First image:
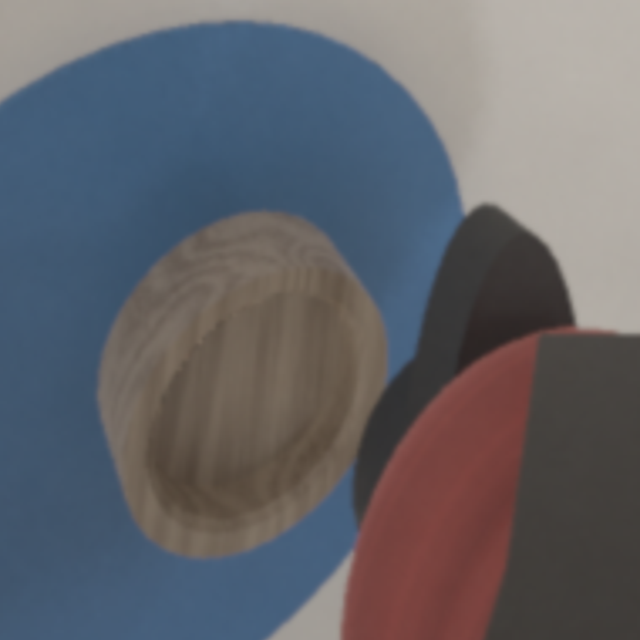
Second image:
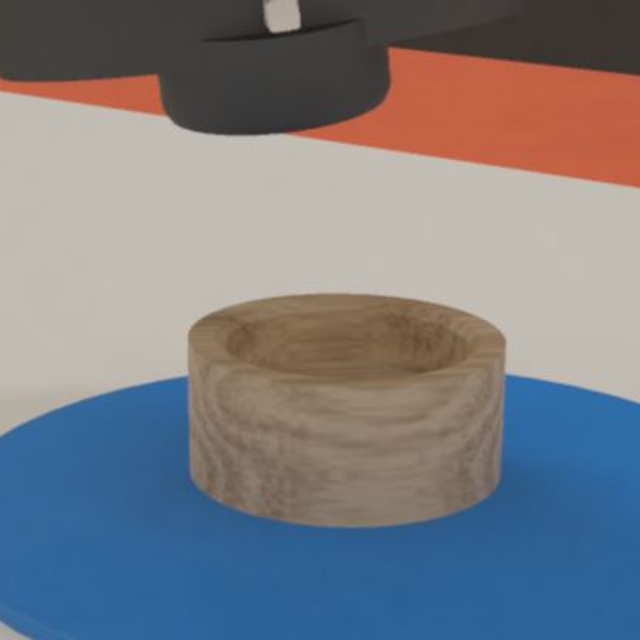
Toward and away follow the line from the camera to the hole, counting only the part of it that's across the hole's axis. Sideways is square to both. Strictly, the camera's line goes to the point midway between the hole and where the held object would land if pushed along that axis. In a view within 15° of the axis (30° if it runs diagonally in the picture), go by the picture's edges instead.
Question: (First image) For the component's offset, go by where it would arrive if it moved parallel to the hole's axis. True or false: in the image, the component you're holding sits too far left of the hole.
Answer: False
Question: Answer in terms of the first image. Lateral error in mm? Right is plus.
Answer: 15.1 mm
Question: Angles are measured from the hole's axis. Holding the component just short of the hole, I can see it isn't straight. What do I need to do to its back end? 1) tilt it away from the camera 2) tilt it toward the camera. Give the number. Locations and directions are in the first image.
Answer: 1
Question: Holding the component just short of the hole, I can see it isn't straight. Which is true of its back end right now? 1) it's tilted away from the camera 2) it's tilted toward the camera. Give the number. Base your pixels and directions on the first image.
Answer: 2
